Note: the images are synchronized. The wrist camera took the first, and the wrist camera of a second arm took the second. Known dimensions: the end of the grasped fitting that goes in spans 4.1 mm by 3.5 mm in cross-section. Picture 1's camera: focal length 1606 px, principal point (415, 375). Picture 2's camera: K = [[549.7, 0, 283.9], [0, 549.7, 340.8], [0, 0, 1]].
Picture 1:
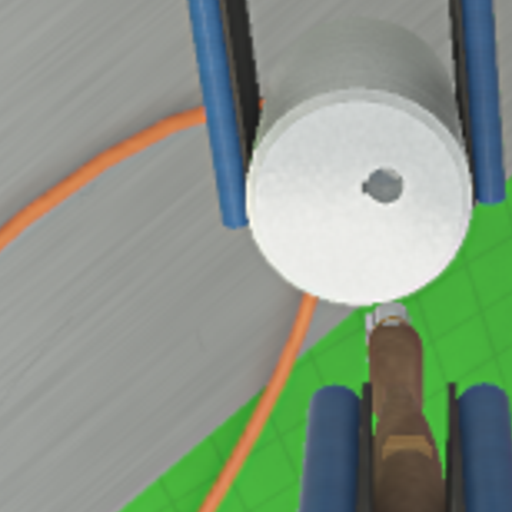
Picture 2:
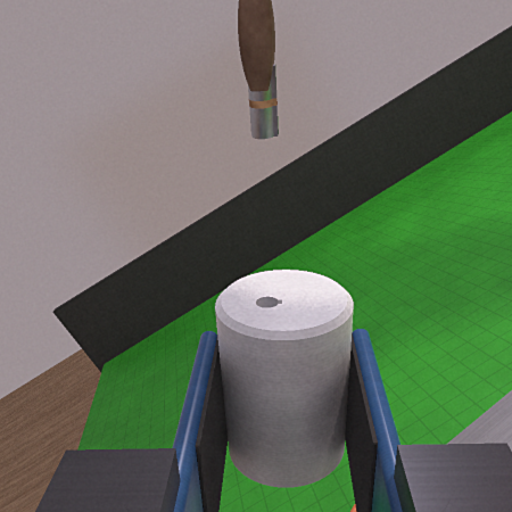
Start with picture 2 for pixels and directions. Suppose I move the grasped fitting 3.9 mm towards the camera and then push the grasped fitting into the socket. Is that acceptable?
No. Tilt the grasped fitting's rear end 3° away from the camera, pivoting on its leading end. Twist it 5° counterclockwise, as seen from its rear end. Then make that move, and slide it straight in.
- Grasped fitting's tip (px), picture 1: (390, 318)
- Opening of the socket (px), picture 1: (385, 185)
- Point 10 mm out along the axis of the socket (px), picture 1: (386, 217)
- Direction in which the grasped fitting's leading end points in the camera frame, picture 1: [-0.05, -0.37, 0.93]
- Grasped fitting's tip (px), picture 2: (263, 135)
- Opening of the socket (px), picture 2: (267, 302)
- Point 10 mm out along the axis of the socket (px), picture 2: (265, 247)
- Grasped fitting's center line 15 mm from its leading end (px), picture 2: (256, 21)
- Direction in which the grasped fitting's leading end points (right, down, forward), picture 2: [0.04, 0.80, 0.60]
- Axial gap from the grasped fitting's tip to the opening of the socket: 26.5 mm
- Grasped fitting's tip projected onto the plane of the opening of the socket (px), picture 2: (268, 291)
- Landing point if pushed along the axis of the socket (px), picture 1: (387, 221)
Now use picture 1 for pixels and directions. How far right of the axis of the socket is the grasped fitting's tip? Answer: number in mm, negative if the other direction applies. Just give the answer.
+0.1
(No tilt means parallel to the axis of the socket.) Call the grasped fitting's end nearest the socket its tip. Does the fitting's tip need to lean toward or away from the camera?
It needs to lean toward the camera.
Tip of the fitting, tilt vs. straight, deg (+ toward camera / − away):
-4°
